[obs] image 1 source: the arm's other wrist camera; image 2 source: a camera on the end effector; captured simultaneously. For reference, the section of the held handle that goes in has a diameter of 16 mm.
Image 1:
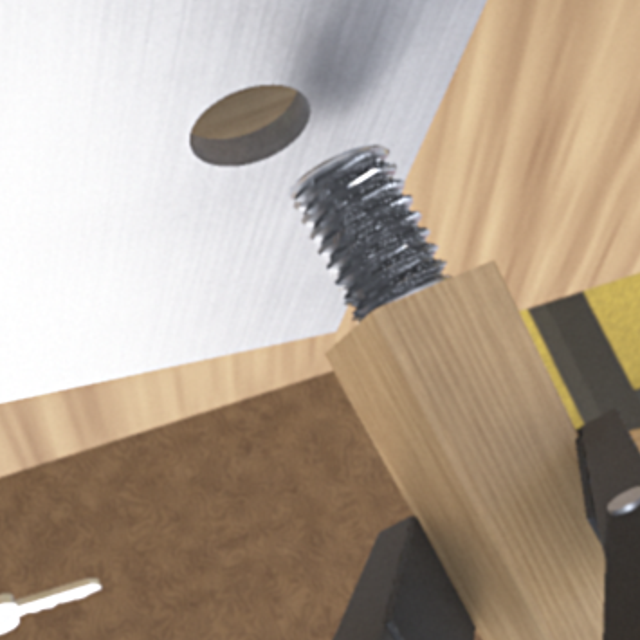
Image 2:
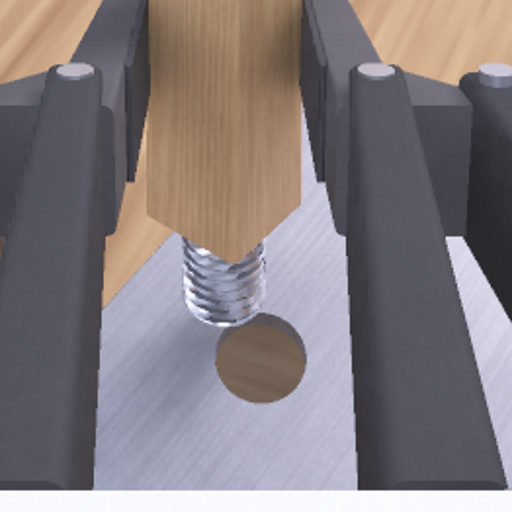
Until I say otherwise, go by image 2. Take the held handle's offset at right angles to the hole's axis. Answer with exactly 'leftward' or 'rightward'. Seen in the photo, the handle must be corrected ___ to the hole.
rightward
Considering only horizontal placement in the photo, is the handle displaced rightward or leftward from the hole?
It's displaced leftward.
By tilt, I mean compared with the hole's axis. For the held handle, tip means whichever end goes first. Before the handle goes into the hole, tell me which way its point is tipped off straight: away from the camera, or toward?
Toward
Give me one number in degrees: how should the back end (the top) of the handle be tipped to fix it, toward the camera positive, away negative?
+17°
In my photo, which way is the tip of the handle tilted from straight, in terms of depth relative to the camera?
Toward the camera
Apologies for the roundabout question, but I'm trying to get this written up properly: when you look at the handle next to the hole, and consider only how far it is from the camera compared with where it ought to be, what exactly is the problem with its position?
It's too far from the camera
